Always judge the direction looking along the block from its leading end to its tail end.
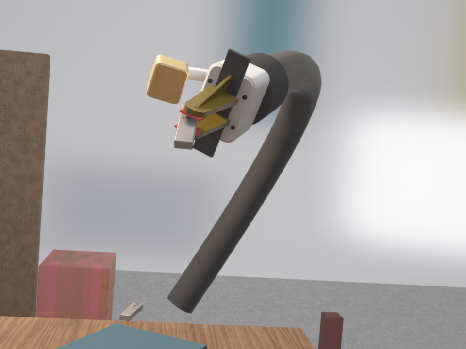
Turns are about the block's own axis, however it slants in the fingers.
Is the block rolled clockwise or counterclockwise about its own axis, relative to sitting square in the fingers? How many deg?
counterclockwise, 16 deg
